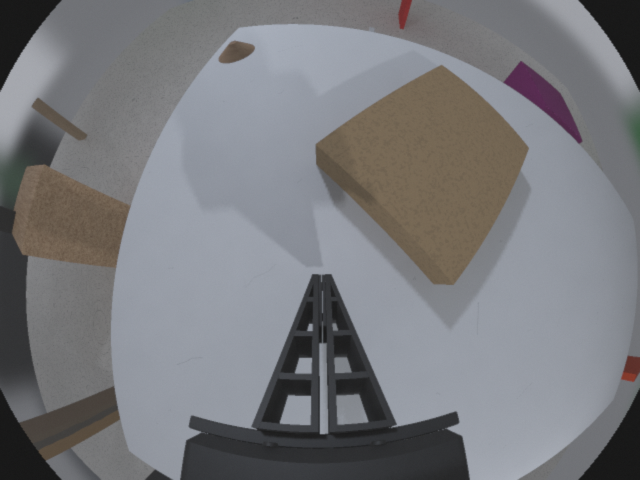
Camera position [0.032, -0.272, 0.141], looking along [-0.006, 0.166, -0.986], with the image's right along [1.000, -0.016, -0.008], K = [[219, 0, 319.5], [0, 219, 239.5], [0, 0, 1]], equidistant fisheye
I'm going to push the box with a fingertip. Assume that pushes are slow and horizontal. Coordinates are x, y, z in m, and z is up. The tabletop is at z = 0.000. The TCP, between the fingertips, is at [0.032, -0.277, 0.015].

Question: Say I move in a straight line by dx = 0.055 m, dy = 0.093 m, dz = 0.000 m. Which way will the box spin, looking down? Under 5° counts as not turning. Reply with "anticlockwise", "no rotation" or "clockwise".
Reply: clockwise

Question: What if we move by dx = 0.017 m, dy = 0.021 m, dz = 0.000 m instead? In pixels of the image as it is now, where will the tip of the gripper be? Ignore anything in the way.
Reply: [350, 248]

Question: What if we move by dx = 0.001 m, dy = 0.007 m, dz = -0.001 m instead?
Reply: [323, 273]

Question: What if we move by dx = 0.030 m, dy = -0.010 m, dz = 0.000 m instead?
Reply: [373, 299]

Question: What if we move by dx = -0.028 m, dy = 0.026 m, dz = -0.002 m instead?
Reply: [274, 240]
